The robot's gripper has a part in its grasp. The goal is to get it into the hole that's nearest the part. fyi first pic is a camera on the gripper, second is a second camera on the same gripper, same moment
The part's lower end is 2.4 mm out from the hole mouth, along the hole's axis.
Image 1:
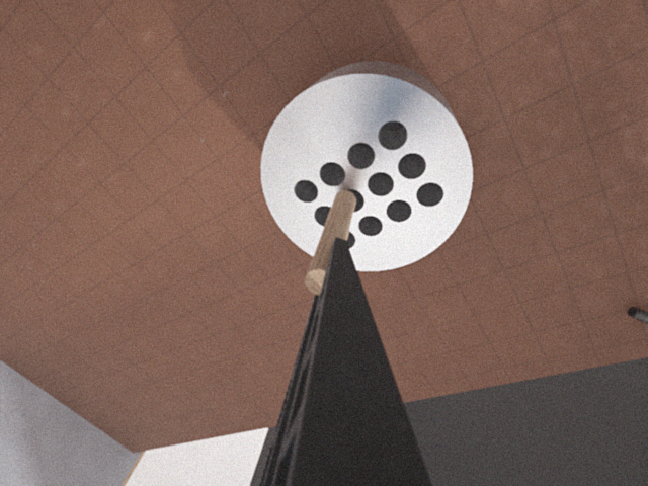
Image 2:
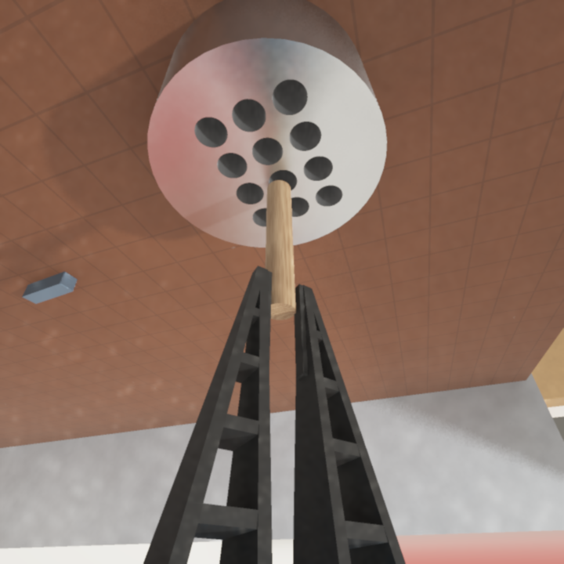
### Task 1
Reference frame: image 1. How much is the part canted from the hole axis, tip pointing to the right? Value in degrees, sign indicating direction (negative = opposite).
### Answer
-1
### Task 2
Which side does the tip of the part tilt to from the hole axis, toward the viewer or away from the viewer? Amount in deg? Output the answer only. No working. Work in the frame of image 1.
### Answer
Away, 2 deg
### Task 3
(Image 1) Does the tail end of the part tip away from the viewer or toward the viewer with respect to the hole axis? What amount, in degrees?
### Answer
Toward, 2 deg
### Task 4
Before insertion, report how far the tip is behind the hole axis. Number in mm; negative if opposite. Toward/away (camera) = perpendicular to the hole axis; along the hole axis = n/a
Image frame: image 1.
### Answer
-0.5
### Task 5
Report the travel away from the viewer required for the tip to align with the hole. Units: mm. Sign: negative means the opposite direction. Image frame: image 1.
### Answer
0.5
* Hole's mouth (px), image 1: (351, 201)
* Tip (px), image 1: (345, 200)
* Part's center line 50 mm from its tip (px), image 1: (329, 253)
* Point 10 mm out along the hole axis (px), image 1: (349, 210)
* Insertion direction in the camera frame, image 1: [0.18, -0.54, 0.82]
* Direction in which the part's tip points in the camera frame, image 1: [0.16, -0.51, 0.84]
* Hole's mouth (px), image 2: (283, 181)
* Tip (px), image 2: (278, 190)
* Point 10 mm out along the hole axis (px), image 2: (283, 195)
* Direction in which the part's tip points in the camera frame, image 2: [-0.01, -0.80, 0.60]
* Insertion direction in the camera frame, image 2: [-0.03, -0.81, 0.58]
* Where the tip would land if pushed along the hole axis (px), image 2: (278, 186)
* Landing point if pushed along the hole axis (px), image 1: (345, 198)
